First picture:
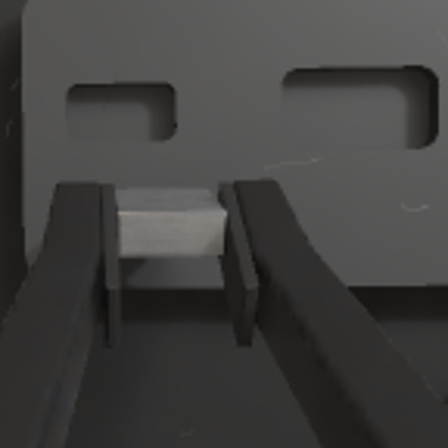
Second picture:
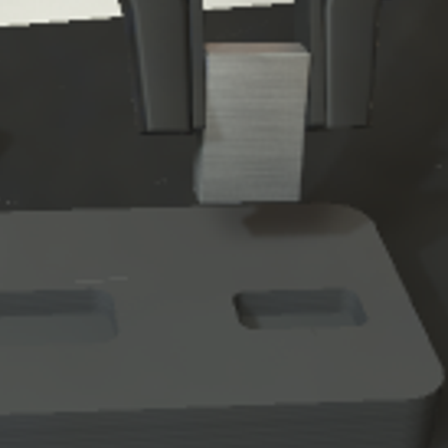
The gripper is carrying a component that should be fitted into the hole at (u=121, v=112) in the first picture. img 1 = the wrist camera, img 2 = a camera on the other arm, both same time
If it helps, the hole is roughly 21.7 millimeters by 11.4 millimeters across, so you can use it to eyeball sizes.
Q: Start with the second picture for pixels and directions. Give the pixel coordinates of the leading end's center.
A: [246, 196]
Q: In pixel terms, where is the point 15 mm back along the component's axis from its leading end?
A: [251, 113]
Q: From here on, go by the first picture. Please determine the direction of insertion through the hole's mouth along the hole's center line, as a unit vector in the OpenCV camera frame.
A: [0.05, -0.07, 1.00]
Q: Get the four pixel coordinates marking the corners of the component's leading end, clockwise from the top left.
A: [115, 191], [205, 190], [204, 224], [115, 225]
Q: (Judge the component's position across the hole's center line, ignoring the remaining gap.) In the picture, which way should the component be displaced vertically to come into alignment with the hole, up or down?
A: Up
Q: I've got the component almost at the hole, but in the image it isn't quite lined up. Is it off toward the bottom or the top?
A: bottom
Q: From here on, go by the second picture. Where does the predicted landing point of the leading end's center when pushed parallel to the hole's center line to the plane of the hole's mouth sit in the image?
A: [241, 250]
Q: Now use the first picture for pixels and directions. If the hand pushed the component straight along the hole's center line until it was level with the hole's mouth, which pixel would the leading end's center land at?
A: [155, 207]
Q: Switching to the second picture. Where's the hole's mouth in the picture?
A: [299, 308]
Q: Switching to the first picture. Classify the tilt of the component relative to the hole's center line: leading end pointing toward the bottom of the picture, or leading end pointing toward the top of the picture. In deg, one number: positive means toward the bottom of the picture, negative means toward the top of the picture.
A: -9
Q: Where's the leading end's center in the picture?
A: [159, 207]
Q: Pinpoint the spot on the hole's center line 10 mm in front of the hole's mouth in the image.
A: [123, 107]
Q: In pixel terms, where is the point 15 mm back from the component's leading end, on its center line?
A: [166, 221]
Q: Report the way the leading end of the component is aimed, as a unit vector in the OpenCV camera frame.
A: [0.05, -0.22, 0.97]
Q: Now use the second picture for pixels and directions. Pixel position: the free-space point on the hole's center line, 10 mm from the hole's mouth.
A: [305, 258]
